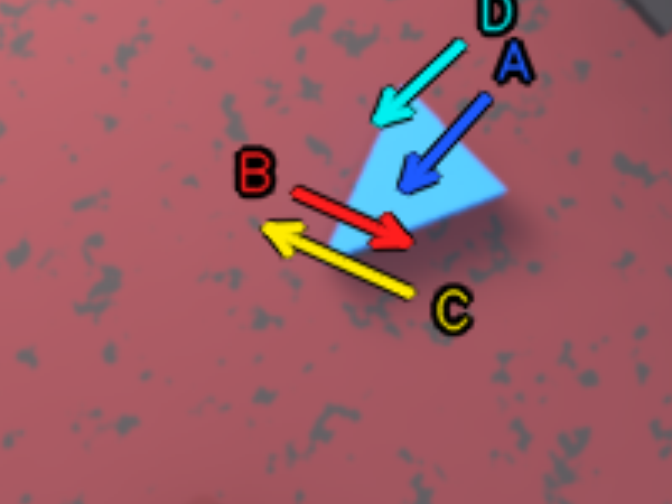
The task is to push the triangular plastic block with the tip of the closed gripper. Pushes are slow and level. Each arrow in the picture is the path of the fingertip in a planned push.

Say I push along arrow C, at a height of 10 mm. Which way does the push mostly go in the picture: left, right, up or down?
left

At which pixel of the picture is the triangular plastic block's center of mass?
(410, 180)

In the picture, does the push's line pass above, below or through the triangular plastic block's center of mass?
Below it

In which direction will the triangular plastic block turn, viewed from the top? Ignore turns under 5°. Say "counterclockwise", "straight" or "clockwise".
clockwise
